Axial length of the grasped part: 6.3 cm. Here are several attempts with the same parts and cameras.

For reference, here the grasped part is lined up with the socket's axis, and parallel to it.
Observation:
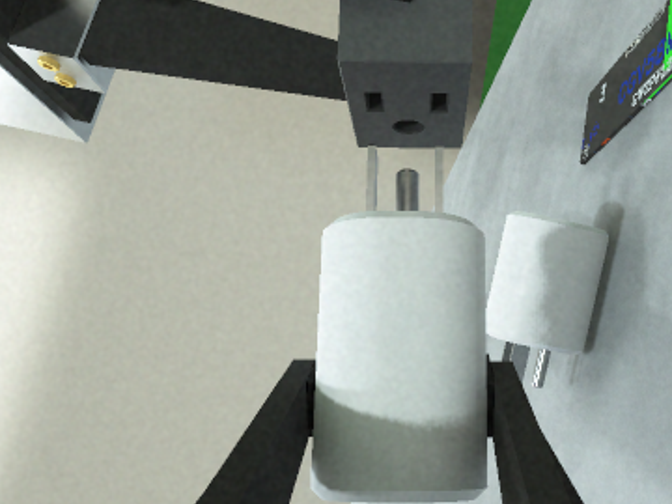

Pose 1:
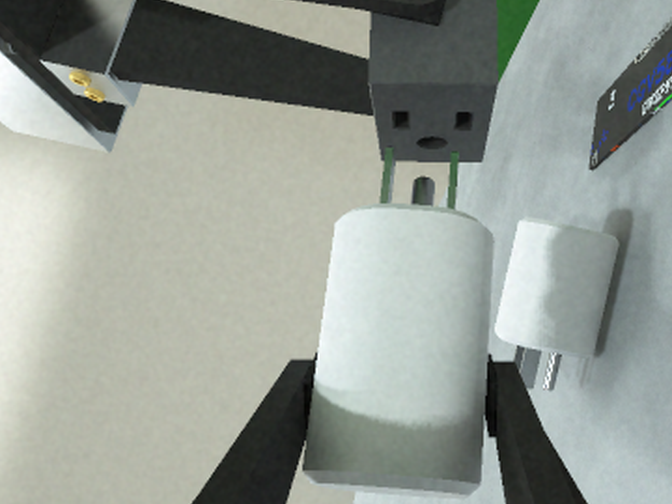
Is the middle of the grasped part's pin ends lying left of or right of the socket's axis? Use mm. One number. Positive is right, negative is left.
-1.7

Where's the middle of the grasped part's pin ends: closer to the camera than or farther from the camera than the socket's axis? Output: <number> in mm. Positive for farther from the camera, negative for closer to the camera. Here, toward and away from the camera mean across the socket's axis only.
-1.3

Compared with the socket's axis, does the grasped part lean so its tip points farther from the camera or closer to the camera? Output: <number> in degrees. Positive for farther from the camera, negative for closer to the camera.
6

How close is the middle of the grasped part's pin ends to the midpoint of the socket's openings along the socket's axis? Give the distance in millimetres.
8.6 mm

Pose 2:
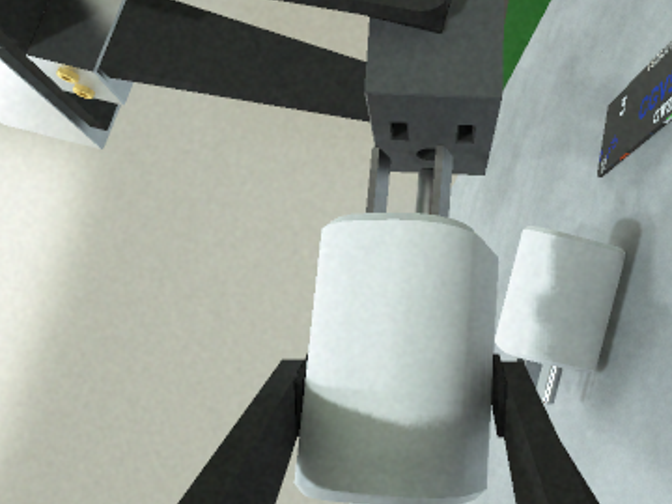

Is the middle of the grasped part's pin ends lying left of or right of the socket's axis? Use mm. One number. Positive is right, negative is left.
-2.1

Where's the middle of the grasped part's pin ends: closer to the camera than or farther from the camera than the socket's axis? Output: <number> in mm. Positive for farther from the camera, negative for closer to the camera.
0.1

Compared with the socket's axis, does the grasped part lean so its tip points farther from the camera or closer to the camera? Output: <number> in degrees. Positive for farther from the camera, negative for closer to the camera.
-1

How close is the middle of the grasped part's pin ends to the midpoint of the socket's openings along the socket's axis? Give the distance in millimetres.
3.6 mm

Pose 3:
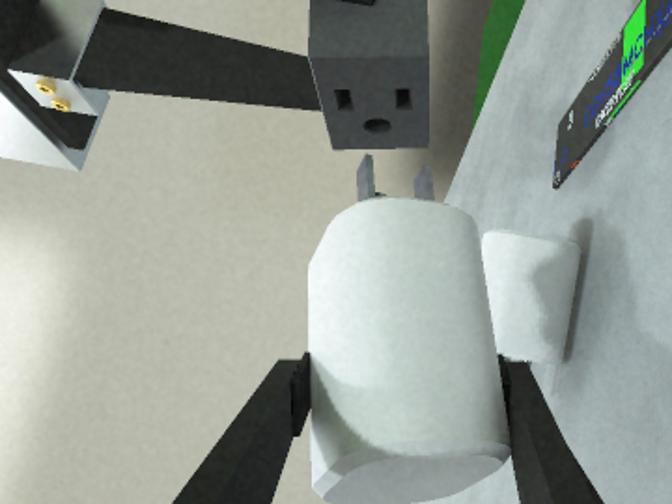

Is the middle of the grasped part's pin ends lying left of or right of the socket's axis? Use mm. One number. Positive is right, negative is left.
2.0

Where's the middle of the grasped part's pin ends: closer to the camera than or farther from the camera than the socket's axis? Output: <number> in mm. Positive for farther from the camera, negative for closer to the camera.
-0.2

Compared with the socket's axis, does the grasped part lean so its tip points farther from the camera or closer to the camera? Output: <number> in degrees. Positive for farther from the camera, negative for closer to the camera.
10

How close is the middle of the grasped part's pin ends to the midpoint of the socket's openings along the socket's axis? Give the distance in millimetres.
17.0 mm

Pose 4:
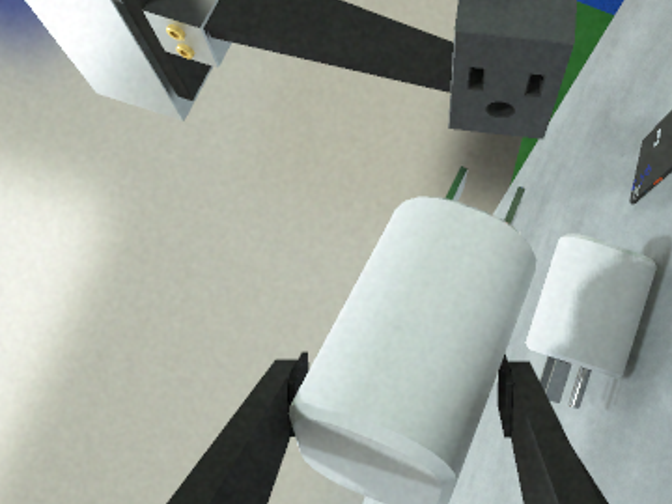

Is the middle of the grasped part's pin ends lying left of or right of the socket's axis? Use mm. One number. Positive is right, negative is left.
-1.0

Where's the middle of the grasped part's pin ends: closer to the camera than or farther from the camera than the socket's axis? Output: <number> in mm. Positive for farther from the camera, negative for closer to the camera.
4.3

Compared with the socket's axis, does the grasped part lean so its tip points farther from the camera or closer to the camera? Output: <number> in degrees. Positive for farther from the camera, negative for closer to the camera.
14

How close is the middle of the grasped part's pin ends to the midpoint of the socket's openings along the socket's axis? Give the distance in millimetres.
23.7 mm

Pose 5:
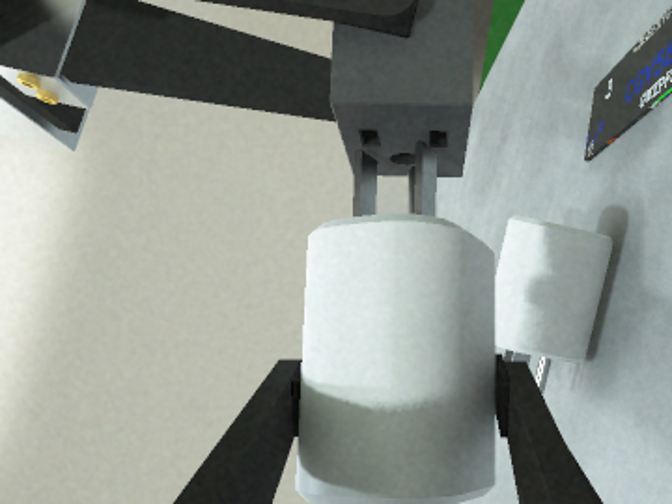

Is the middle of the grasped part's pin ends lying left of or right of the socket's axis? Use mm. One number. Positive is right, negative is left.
0.5

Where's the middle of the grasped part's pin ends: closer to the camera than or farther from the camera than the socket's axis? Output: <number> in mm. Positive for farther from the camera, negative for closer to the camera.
3.3

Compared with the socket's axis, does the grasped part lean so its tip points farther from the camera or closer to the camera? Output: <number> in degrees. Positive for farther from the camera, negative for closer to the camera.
0

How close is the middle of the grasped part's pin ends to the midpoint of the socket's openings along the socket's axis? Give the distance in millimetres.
0.9 mm

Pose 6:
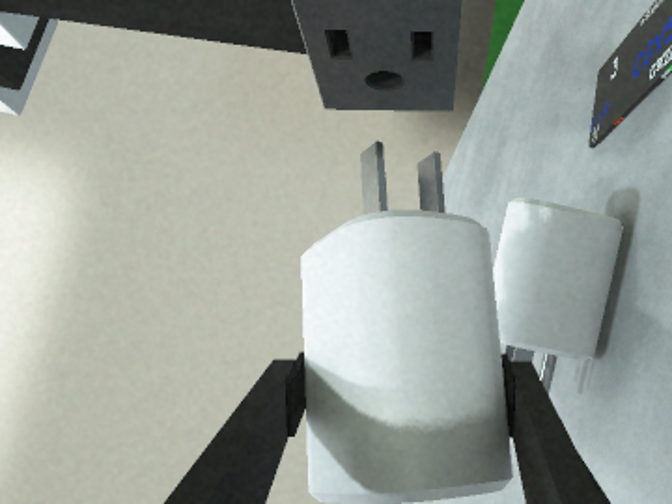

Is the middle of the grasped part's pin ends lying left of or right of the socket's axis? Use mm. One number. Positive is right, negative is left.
1.3

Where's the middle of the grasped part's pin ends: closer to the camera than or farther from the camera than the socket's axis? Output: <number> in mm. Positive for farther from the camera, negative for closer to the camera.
29.9

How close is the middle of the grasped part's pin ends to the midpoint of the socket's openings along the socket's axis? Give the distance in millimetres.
4.6 mm

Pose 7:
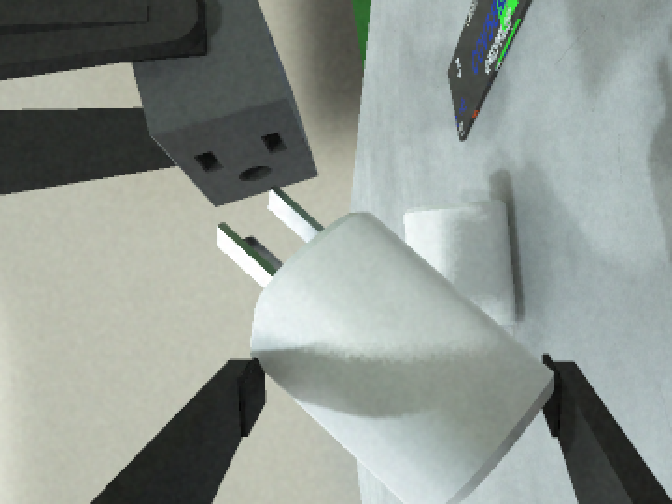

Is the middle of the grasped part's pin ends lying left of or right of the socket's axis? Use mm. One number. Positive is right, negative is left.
-4.1

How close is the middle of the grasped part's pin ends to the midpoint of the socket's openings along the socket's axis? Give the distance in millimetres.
12.7 mm
